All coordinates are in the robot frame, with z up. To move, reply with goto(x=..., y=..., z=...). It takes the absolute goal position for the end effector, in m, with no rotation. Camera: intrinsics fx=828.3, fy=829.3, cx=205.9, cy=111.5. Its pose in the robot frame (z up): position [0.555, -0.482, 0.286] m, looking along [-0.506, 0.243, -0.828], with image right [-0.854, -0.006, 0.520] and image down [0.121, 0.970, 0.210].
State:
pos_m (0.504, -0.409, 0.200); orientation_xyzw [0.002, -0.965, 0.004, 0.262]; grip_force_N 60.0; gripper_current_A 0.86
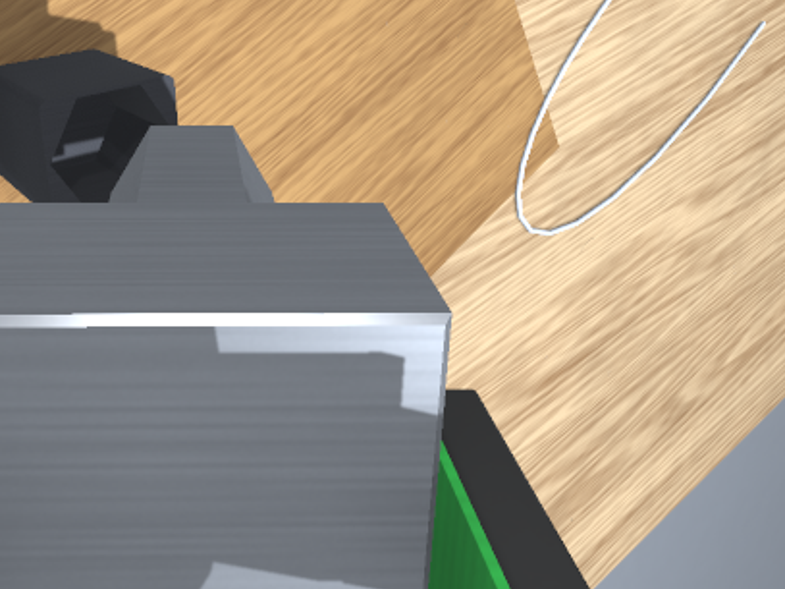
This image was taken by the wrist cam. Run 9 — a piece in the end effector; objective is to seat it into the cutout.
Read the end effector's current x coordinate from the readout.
0.504

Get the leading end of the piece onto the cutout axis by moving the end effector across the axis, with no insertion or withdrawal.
goto(x=0.504, y=-0.409, z=0.200)

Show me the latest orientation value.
[0.002, -0.965, 0.004, 0.262]
